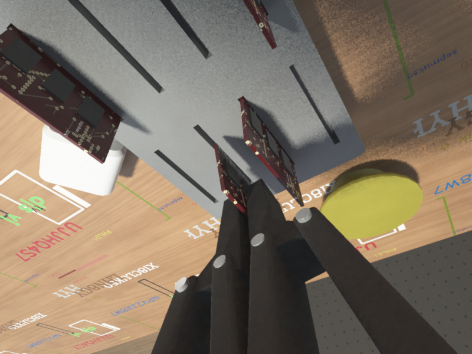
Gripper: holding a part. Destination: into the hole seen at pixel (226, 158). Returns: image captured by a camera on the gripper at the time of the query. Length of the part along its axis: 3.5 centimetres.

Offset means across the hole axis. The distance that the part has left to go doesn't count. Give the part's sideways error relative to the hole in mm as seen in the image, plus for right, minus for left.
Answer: +8.1 mm
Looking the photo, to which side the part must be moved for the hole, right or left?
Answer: Left
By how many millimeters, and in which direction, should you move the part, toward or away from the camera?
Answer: 3.9 mm toward the camera
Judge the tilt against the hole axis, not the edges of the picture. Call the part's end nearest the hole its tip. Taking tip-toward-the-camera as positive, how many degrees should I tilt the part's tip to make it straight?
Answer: 10 degrees
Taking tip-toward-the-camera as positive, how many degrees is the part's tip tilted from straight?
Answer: -10 degrees
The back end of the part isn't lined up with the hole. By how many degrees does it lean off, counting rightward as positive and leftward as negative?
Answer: +6°
